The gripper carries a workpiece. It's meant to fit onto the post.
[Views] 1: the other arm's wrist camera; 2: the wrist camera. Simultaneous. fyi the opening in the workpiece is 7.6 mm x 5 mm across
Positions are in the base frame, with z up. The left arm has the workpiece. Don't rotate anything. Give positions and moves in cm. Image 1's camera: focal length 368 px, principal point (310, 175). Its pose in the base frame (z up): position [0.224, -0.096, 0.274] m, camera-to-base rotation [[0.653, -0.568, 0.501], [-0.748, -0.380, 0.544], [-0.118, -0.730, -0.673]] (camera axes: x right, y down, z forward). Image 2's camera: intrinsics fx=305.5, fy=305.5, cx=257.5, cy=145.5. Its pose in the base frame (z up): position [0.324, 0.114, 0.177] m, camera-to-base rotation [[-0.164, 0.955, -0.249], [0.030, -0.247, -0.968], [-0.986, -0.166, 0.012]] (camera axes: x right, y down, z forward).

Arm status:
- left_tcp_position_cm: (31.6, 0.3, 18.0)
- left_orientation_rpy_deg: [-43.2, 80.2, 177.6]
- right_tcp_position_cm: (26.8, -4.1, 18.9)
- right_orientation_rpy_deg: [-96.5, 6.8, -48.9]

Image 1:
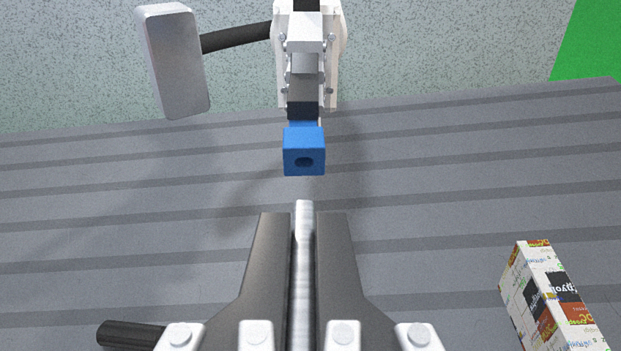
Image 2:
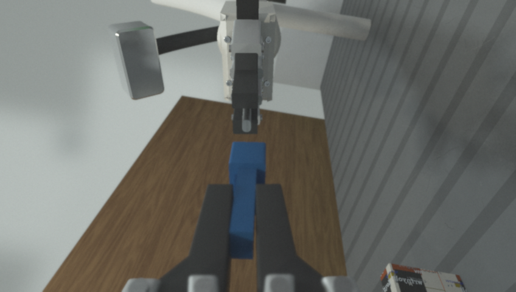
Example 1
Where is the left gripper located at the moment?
(31.6, 0.3, 18.0)

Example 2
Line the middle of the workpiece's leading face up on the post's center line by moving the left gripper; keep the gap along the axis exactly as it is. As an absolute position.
(31.6, 0.3, 18.2)

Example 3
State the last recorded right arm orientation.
[-96.5, 6.8, -48.9]

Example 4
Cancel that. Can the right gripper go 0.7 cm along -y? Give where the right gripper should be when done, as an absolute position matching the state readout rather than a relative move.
(26.8, -4.8, 18.9)
